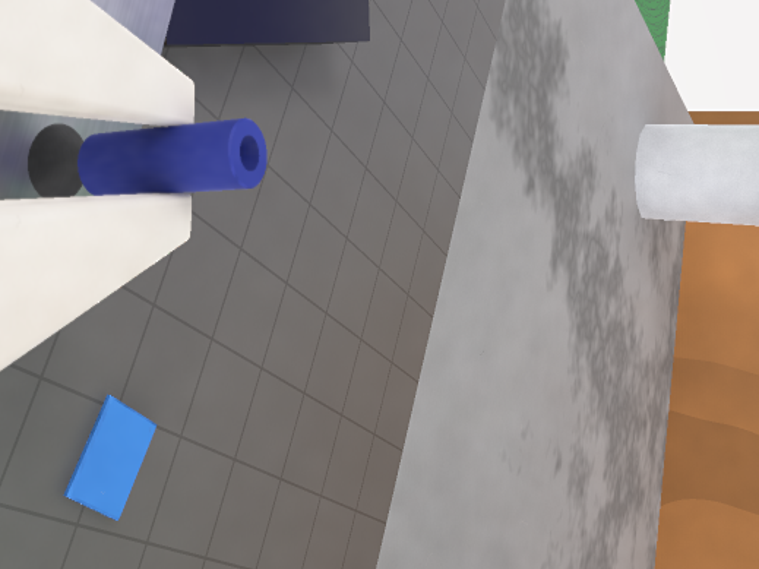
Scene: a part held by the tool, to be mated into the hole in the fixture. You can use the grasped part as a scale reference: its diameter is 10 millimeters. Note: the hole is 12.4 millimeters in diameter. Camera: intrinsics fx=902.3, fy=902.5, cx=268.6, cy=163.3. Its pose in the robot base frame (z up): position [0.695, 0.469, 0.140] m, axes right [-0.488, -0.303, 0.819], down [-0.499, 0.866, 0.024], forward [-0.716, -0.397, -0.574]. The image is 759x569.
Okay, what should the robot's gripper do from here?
Tilt the part's rear end 5 degrees down in the image and 4 degrees towards the camera, pivoting on its leading end. Shift the part 0.0030 m towards the camera. Then push it straight in.
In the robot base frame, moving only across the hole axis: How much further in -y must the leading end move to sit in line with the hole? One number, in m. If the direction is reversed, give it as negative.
-0.0013
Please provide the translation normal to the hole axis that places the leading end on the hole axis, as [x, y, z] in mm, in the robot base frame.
[2.7, 1.3, 0.0]
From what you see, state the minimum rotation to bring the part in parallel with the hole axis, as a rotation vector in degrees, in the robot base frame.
[-6, 1, 0]
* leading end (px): (100, 165)
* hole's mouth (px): (58, 162)
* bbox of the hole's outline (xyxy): [27, 123, 88, 202]
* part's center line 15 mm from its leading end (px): (177, 159)
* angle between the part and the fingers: 78 degrees
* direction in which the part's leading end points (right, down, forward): [-0.86, 0.06, 0.51]
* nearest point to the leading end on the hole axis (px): (85, 163)
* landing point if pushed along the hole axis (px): (73, 164)
